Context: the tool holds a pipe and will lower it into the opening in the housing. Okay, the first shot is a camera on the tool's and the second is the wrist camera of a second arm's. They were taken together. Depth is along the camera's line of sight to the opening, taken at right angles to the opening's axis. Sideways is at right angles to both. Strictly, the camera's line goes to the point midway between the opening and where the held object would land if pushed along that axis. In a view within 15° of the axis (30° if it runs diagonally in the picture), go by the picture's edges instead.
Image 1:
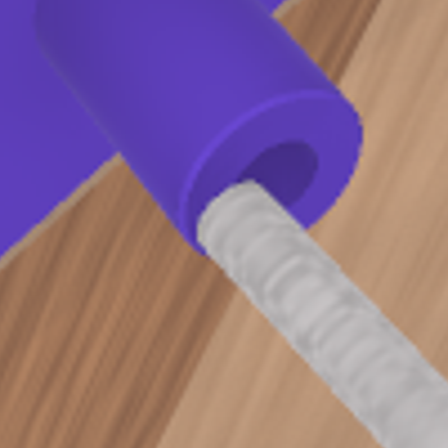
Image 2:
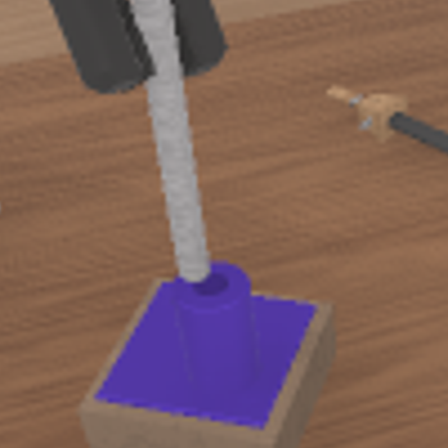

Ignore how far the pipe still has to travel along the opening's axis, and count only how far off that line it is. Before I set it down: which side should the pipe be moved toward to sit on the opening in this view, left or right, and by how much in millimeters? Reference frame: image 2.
Right, 2.7 millimeters

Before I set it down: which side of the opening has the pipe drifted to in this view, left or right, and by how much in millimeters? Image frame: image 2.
Left, 2.7 millimeters

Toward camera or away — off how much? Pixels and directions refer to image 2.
3.5 mm away from the camera.

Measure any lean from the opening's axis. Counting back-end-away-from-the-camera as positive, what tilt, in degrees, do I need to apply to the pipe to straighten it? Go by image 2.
6 degrees

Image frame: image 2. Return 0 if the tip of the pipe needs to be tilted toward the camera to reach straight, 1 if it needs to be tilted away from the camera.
0

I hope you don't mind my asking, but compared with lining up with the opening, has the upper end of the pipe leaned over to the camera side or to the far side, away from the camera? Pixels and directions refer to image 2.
Camera side
